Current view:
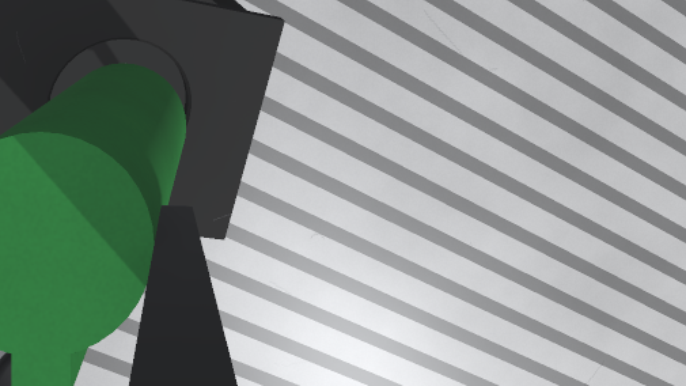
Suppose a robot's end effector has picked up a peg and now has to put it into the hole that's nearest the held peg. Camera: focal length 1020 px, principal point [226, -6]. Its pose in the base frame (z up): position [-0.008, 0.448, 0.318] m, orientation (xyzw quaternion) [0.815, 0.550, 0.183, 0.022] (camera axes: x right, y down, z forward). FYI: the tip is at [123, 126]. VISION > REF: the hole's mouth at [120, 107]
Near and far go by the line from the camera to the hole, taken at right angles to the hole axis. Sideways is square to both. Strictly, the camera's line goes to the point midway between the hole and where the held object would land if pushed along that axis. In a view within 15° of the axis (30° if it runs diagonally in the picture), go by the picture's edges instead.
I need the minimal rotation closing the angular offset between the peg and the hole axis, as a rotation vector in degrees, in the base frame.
[-10, 18, 0]
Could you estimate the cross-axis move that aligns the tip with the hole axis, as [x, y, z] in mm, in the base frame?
[-2.3, 1.5, 0.0]
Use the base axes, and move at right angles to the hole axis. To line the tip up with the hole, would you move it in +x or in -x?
-x
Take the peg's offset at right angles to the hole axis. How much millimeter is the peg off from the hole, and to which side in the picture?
1.7 mm to the left
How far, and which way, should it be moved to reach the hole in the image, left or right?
1.7 mm right
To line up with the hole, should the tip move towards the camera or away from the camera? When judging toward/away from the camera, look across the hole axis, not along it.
Towards
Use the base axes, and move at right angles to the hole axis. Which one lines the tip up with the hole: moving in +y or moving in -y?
+y
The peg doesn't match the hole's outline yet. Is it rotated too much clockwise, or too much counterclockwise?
It's rotated too much counterclockwise.
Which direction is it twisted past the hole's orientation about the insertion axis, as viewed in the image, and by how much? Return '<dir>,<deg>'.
counterclockwise,13
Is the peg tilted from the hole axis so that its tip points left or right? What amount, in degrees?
9° right
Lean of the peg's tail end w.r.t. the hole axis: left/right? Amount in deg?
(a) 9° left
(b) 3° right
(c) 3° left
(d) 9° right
a
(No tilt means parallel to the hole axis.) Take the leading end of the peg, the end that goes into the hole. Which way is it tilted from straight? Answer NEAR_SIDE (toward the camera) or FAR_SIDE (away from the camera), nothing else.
FAR_SIDE
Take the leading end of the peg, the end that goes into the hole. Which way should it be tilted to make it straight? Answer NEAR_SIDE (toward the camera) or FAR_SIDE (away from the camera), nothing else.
NEAR_SIDE
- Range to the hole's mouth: 29.5 cm
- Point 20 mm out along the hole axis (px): [133, 133]
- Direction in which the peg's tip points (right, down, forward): [0.00, -0.02, 1.00]
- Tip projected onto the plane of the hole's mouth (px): [118, 116]
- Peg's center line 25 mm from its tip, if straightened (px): [140, 161]
